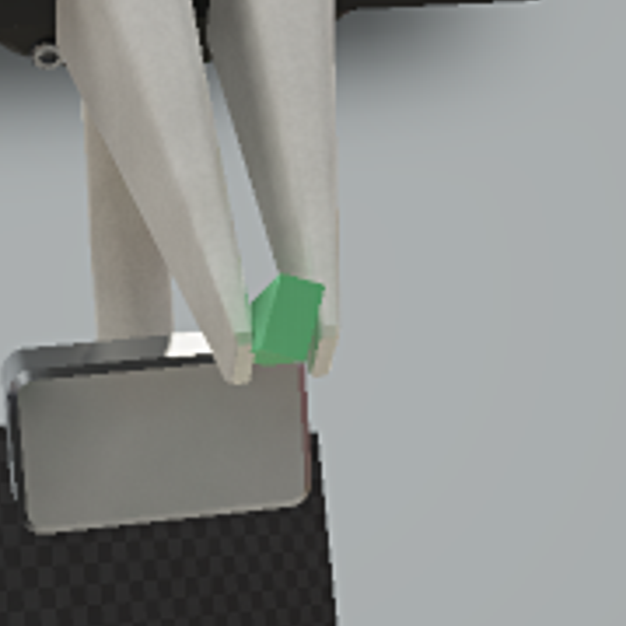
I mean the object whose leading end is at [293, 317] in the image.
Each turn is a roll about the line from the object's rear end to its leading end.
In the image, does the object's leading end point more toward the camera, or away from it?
toward
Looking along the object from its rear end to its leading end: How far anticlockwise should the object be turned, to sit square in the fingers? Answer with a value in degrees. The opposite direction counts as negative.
-20
